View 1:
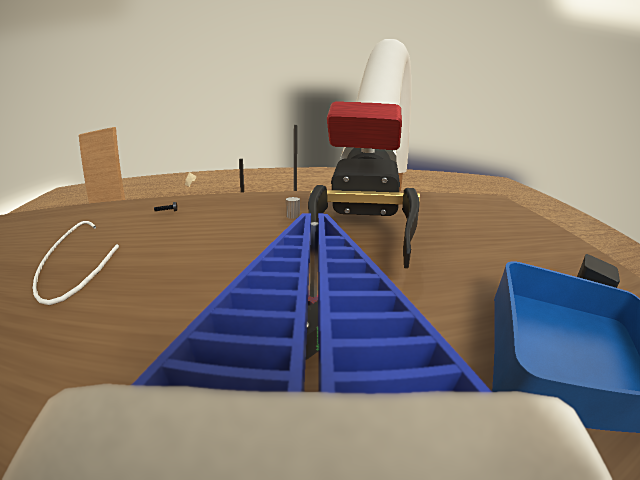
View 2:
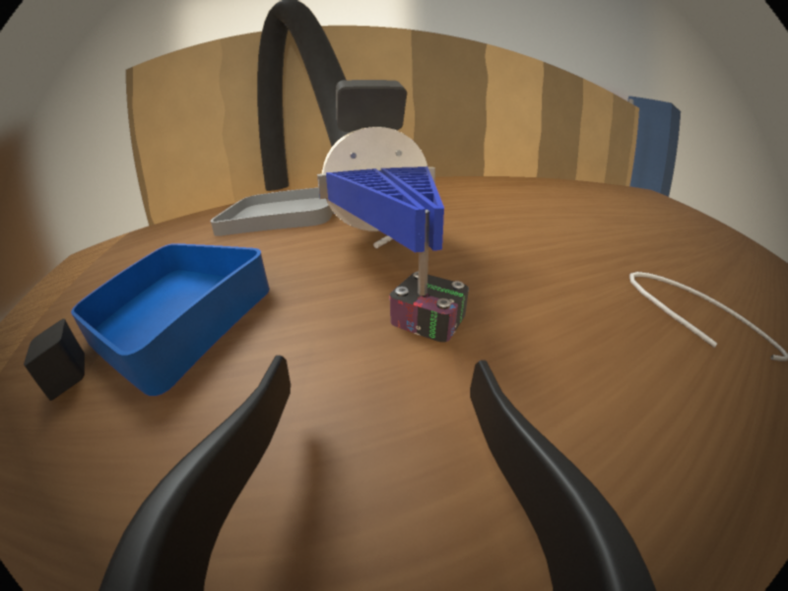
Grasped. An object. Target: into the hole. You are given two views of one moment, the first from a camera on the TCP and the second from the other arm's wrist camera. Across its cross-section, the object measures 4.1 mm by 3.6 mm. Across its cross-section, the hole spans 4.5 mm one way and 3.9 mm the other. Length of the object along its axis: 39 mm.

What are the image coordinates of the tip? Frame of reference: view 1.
(313, 295)

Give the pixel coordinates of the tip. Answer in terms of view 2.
(422, 293)

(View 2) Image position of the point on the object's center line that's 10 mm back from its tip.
(422, 274)

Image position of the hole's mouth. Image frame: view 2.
(425, 295)

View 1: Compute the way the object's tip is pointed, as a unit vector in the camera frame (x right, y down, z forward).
[-0.02, 0.91, 0.42]

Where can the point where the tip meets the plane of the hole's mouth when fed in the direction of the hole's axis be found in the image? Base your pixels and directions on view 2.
(422, 299)

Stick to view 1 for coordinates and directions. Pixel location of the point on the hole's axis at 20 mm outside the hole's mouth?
(308, 269)

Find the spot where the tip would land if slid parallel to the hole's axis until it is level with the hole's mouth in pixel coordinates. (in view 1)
(313, 300)

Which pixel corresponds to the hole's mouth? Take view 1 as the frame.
(307, 303)

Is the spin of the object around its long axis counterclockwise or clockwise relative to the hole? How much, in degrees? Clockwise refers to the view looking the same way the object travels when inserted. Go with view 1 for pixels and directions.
Can't tell exactly from this view: somewhere between 8° clockwise and 37° counterclockwise. I'd look again from closer, or from another side.

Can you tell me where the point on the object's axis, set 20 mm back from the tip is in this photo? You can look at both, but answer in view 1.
(313, 261)

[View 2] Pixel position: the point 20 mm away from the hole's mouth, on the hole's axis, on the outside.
(427, 257)

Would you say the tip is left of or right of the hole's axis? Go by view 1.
right

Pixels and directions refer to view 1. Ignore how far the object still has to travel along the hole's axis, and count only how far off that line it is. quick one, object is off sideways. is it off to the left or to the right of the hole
to the right

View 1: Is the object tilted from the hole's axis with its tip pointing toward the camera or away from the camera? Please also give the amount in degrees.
0°

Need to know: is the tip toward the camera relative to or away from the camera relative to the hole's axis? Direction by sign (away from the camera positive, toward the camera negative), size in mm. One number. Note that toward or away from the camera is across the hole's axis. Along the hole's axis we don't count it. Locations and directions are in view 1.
2.8
